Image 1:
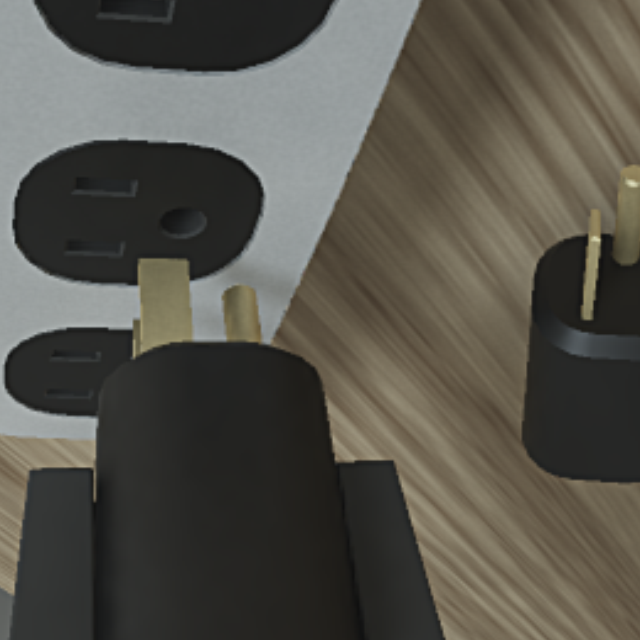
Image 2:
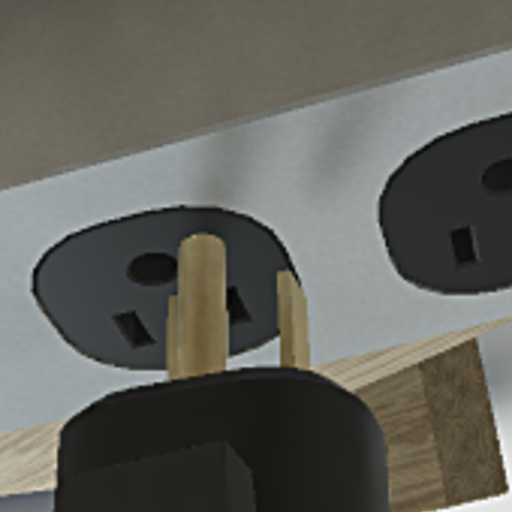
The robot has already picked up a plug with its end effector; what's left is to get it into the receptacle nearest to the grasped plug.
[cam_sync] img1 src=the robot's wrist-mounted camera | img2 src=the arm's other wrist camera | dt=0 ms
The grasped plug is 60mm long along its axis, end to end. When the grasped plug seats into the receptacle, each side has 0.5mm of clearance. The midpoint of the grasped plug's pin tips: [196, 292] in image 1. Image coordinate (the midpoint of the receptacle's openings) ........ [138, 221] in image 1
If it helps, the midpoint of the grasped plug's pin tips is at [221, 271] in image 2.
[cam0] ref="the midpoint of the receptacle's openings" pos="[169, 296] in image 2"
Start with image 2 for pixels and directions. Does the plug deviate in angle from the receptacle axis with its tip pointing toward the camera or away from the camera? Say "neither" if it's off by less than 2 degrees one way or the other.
Toward
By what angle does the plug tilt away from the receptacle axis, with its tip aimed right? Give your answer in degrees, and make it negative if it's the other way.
4
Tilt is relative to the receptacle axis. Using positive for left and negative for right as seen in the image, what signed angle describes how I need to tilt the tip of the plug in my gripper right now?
4°
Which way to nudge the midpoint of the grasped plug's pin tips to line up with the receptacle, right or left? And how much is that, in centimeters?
0.61 cm left
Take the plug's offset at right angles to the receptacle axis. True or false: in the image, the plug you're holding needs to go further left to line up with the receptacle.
True
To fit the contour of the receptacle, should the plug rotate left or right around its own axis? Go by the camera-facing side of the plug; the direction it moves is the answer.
Right
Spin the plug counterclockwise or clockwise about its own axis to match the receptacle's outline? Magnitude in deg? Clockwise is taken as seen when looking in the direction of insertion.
4 degrees clockwise
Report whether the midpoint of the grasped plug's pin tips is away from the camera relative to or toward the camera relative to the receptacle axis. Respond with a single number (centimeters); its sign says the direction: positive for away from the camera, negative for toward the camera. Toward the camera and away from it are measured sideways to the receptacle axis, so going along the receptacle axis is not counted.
-1.09
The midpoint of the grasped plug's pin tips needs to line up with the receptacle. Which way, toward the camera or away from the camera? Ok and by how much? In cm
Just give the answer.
1.09 cm away
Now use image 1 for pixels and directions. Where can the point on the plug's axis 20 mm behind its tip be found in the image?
[205, 416]
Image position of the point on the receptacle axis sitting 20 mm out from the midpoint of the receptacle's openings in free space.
[145, 352]
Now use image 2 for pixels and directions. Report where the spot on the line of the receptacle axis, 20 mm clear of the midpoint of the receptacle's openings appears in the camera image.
[180, 446]
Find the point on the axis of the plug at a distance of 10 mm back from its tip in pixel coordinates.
[223, 353]
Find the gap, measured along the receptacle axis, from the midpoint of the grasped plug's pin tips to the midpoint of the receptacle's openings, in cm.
0.49
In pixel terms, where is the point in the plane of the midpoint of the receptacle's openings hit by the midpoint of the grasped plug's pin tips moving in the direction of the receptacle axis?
[218, 235]
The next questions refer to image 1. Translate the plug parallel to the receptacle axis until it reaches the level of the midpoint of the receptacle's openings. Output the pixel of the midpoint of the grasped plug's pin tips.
[193, 263]
